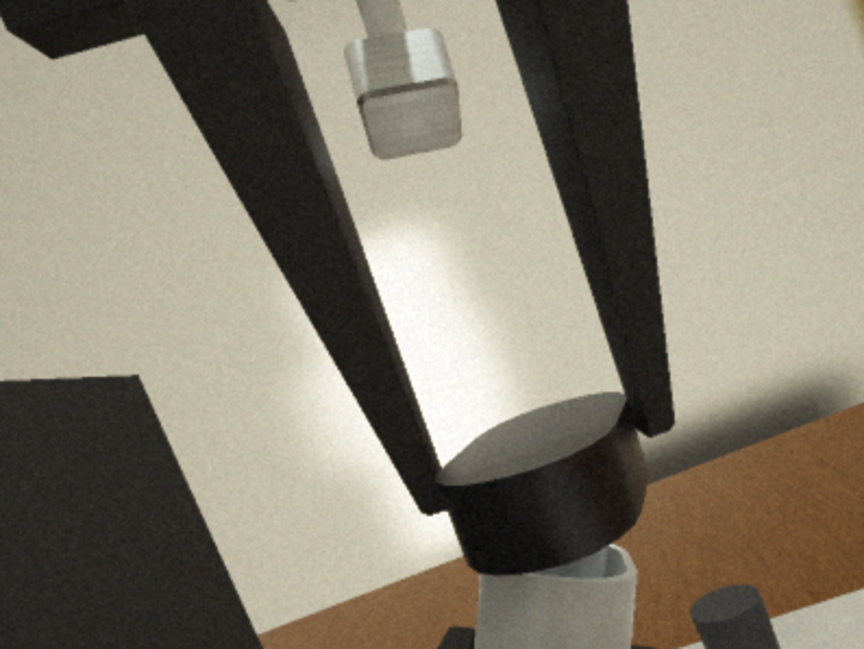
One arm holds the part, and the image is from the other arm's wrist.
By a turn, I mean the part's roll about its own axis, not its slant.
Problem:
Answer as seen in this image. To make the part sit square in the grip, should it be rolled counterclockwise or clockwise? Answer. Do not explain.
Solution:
Counterclockwise
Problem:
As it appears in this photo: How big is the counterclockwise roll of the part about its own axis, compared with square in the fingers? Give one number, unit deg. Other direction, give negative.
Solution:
-23
